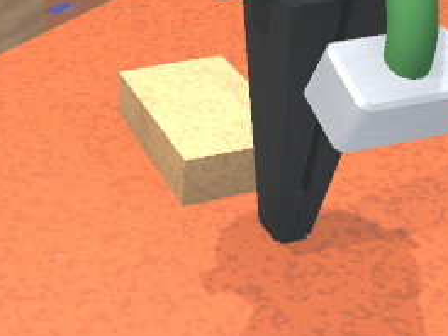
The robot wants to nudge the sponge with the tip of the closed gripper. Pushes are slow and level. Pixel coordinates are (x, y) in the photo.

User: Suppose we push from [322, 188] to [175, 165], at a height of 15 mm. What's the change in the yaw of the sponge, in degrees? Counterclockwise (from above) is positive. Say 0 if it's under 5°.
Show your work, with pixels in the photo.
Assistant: In the photo, it goes mostly left.
The center of mass is at [203, 124].
The push's line passes below the center of mass.
Pushing left, below the center of mass, turns it clockwise.
Answer: -23
